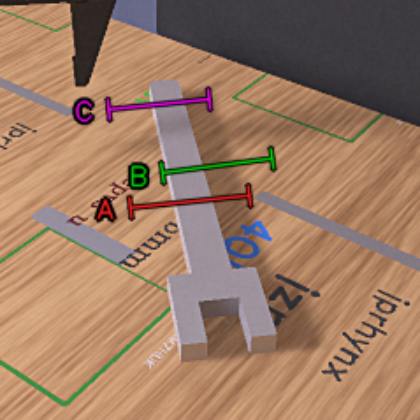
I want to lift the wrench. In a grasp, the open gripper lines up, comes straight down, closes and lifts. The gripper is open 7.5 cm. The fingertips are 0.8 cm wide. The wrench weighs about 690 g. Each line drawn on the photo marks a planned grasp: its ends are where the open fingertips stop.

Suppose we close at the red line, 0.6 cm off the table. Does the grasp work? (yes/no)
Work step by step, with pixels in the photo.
Open fingertips: [130, 207] and [249, 195]
Way in: clear.
The fingers overlap it by 0.7 cm from their tips.
Width at the pads: 2.1 cm
Once gripped, the pads press on it head-on.
Weight: about 690 g
Center of mass: [192, 203], 0.3 cm horizontally from the middle of where it's gripped
The pads can hold that.
Answer: yes
